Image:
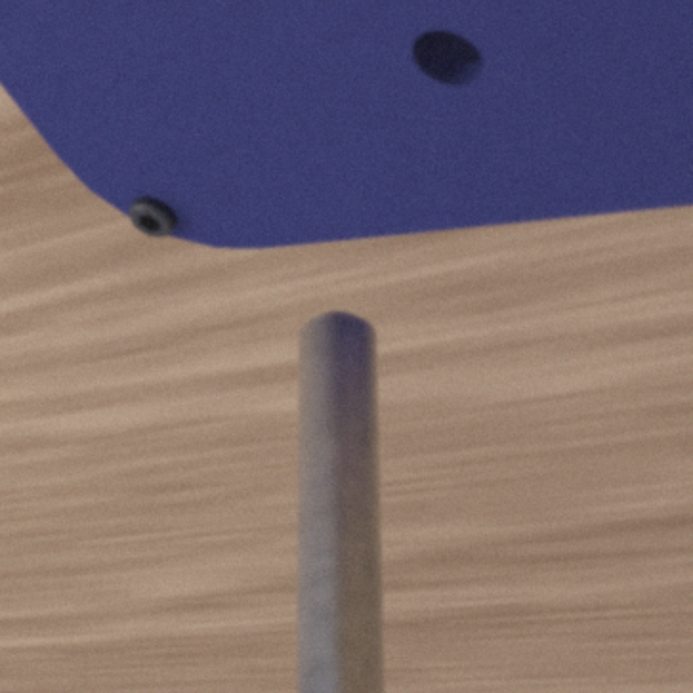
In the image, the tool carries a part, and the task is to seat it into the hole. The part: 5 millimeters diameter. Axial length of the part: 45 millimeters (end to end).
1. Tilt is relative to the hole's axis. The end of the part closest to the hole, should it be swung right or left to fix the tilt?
It should be swung right.
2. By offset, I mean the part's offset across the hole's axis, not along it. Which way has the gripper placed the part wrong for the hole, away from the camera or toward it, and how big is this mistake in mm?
Away from the camera, 2.0 mm.
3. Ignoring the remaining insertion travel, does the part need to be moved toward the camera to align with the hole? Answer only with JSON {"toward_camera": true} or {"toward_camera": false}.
{"toward_camera": true}
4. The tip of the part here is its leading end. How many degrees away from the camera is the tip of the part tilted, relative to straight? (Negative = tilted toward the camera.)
5°
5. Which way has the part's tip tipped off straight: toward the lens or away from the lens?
Away from the lens, by 5°.
